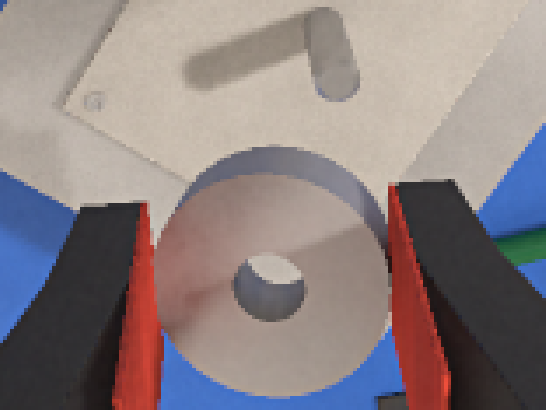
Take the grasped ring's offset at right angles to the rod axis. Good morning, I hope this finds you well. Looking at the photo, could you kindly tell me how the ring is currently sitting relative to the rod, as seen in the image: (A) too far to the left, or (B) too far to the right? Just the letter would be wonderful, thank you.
A
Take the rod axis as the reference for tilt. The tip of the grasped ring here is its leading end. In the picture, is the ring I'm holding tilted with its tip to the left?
No
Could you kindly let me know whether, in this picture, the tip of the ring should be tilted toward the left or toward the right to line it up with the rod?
The tip should be tilted toward the left.
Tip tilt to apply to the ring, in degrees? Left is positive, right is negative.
+9°
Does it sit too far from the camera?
Yes.
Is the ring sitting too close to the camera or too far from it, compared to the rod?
Too far
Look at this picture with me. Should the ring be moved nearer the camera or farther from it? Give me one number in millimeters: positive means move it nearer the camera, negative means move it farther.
+7 mm
